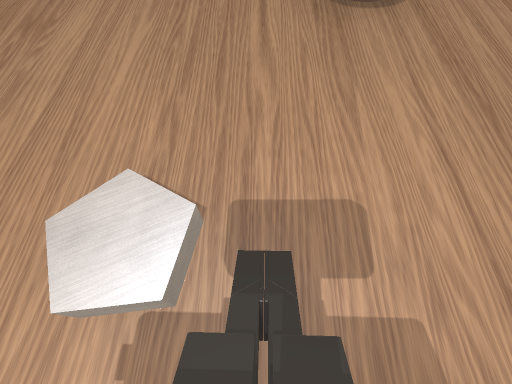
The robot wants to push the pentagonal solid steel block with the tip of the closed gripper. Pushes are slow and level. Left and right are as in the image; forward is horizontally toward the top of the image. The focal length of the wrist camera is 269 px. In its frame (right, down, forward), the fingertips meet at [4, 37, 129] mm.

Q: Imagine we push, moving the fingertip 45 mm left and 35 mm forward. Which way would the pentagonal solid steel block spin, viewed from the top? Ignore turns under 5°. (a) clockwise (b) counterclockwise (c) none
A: b
